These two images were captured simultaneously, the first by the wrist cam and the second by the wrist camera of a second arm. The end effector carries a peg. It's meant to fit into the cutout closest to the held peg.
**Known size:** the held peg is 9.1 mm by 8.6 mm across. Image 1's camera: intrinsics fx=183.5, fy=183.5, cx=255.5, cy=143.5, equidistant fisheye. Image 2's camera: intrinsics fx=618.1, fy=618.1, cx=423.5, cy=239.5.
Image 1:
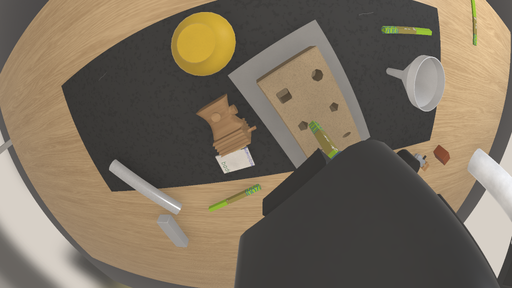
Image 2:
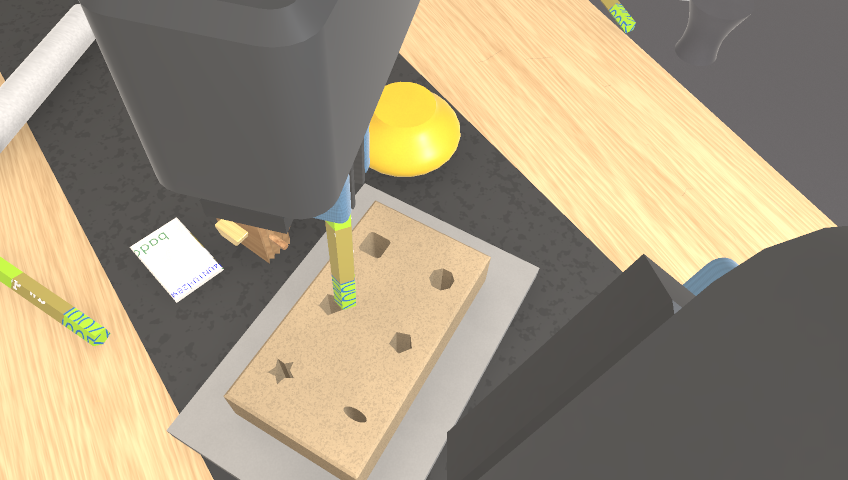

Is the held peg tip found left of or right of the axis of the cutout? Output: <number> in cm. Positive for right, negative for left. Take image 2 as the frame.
+0.64
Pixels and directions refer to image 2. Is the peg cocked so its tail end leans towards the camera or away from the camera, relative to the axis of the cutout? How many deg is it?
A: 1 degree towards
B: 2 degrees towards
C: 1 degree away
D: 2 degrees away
D
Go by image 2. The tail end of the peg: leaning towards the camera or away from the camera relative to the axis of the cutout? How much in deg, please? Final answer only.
away, 2 degrees
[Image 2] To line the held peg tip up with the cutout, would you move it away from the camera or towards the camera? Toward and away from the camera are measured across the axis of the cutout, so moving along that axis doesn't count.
away
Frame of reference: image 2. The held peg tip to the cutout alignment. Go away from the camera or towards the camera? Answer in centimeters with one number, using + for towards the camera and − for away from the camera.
-0.50
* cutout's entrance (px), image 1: (303, 126)
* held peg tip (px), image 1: (313, 125)
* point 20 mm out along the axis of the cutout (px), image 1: (308, 135)
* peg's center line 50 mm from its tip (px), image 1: (332, 153)
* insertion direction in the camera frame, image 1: [0.00, -0.48, 0.88]
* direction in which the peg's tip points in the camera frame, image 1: [0.03, -0.44, 0.90]
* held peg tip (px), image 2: (346, 300)
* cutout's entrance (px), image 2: (331, 303)
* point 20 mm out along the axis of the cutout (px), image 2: (326, 280)
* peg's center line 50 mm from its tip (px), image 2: (340, 226)
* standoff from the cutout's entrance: 1.02 cm
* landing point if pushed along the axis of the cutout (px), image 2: (348, 311)
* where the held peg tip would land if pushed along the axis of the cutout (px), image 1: (310, 121)
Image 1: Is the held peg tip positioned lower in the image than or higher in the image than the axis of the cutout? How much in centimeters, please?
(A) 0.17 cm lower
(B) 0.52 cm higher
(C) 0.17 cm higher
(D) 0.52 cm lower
B
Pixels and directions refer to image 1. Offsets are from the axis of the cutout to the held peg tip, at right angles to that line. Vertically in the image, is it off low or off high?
High
